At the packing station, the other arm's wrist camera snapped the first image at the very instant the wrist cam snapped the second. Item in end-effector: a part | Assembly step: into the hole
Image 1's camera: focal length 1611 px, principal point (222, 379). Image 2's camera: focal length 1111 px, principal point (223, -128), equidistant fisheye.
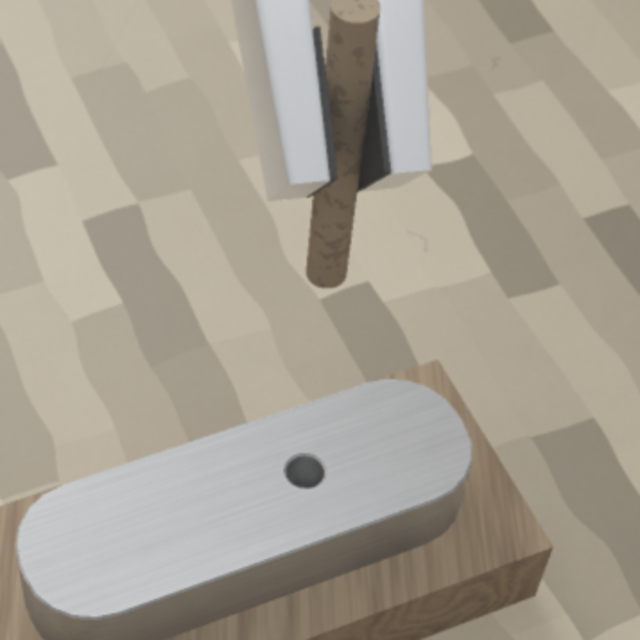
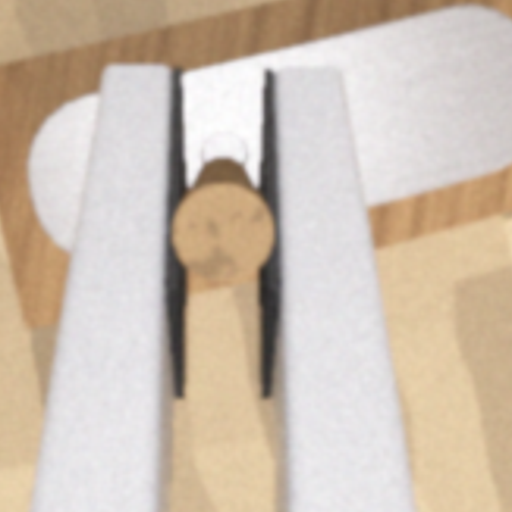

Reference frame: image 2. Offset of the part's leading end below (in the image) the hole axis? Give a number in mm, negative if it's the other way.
1.2
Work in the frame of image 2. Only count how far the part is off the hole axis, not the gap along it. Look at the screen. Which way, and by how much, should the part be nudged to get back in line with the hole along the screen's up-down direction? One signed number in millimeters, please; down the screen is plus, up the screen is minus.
-1.2 mm
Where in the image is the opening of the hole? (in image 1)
(305, 470)
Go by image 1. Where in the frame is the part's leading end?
(326, 272)
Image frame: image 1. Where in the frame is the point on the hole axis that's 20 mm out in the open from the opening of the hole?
(315, 378)
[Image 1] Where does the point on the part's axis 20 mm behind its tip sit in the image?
(340, 143)
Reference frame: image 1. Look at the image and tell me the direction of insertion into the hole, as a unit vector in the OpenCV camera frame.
[-0.02, 0.59, 0.81]
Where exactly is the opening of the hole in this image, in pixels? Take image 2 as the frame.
(224, 154)
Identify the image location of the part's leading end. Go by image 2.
(222, 183)
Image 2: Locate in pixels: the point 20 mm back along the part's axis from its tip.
(223, 203)
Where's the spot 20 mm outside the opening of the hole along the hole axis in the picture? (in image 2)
(224, 161)
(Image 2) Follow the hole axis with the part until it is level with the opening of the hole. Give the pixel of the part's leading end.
(222, 165)
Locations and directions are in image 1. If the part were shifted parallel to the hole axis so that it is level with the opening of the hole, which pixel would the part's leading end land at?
(304, 463)
